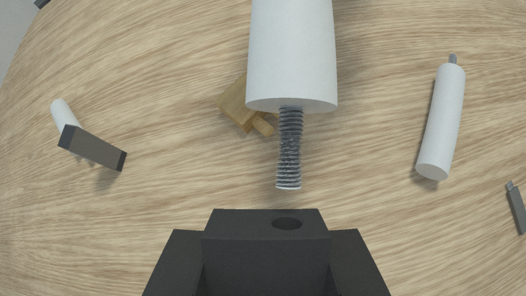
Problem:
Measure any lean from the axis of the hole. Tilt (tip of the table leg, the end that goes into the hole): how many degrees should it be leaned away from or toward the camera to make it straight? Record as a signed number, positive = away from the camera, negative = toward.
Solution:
11°
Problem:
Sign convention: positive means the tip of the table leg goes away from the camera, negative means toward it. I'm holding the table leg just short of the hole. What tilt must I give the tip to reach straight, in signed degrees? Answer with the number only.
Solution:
11
